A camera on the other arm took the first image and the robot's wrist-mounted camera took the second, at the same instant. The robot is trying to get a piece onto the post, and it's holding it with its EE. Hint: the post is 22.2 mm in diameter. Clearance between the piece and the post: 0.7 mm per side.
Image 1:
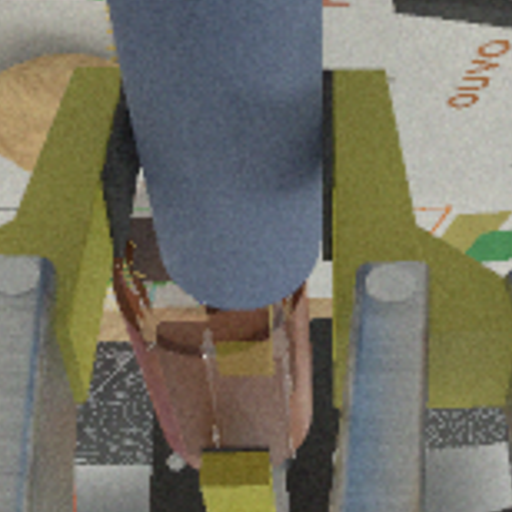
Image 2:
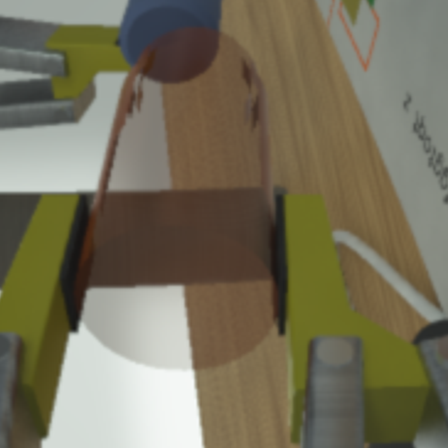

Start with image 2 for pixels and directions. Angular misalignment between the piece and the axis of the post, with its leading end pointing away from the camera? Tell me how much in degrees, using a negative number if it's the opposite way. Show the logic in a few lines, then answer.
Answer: If it were straight, the piece would be seen about 30° from end-on
It's seen about 29° from end-on
Its back end leans 30 - 29 = 1° towards the camera, so its leading end points away from the camera
=> 1
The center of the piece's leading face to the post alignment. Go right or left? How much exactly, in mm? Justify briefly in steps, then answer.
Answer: Leading end at (195, 82), post at (168, 44)
Gap along the axis ≈ 6.4 mm
Pushed straight on, it lands at (197, 68)
Its miss has a component of 32.7 px right
Scale that way ≈ 4.57 px/mm
Offset = 32.7 / 4.57 = 7.2 mm
=> 7.2 mm left
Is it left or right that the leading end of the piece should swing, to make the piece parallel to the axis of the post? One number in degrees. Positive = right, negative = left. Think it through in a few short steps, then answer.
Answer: Leading end at (195, 82)
50 mm back along its center line: (182, 233)
If it were straight, that would be at (180, 235)
The difference has a component of 1.7 px right
At about 6.12 px/mm, that's 1.7 / 6.12 = 0.3 mm
Its back end leans asin(0.3 / 50) = 0° that way
=> 0
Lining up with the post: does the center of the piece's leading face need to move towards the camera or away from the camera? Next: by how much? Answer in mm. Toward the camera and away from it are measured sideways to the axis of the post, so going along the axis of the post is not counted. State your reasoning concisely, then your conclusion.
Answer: Image 2: leading end at (195, 82), post at (168, 44)
Image 1: leading end at (202, 232), post at (241, 245)
Let g be the gap along the axis, d the offset away from image 2's camera, and s the offset to the right in image 2
s ≈ 7.2 mm
In image 2 it looks 7.1 mm out along the axis: 0.46 g + 0.89 d - 0.04 s = 7.1
In image 1 it looks -5.5 mm across the axis (right is positive): -1.0 d - 0.07 s = -5.5
Solving: g = 6.4 mm, d = 5.0 mm
=> 5.0 mm towards
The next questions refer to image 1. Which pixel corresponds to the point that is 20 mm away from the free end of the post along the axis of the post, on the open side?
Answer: (248, 312)
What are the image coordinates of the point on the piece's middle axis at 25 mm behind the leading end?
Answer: (216, 311)
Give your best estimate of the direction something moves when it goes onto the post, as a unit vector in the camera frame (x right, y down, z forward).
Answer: [-0.01, -0.67, -0.74]
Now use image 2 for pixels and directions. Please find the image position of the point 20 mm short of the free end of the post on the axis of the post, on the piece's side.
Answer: (159, 90)
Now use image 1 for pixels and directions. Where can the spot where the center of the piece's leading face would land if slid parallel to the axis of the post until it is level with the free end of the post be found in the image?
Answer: (198, 209)
